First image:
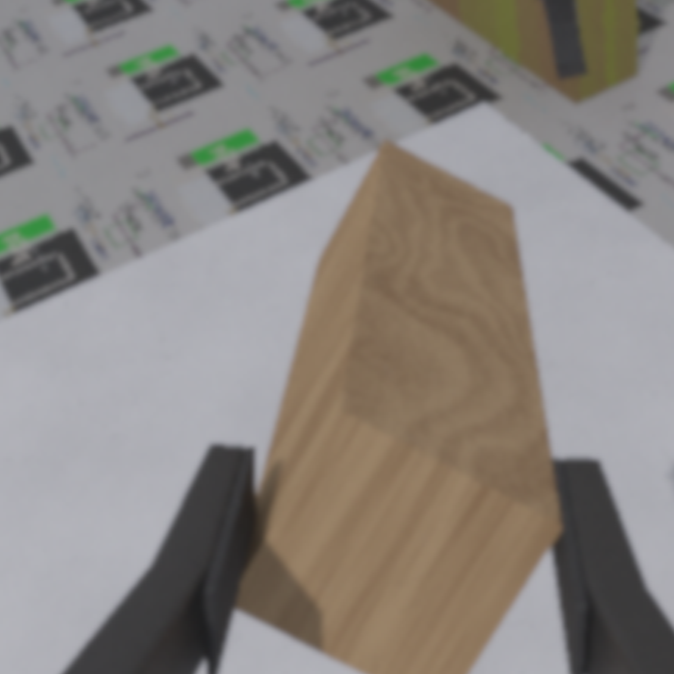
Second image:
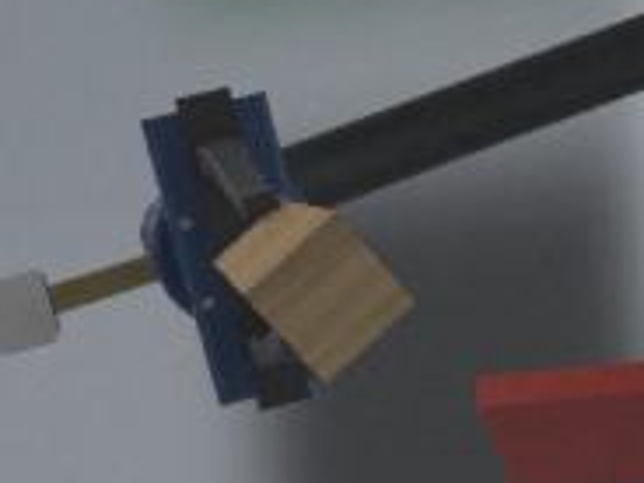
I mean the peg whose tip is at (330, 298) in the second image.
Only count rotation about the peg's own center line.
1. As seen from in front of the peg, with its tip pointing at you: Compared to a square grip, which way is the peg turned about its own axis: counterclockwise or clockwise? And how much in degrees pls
counterclockwise, 27°

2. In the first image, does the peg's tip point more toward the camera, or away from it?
away
